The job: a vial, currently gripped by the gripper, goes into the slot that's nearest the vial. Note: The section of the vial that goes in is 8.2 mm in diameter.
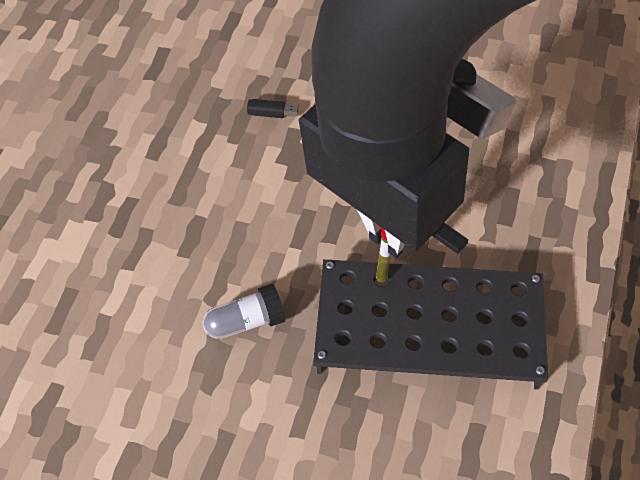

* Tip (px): [381, 278]
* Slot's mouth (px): [381, 279]
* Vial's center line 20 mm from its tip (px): [384, 260]
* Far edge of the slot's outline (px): [382, 273]
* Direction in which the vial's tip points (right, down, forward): [-0.05, 0.67, 0.74]
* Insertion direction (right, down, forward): [0.02, 0.55, 0.84]
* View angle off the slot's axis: 31 deg
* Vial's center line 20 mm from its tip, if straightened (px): [382, 264]
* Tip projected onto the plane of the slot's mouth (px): [381, 280]
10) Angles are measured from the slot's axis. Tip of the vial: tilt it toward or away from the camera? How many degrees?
Away, 9°
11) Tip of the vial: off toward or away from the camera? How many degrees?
Toward, 9°
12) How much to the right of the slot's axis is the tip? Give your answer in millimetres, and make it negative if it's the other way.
-0.3
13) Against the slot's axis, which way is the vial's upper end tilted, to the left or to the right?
Right
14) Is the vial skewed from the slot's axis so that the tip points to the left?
Yes
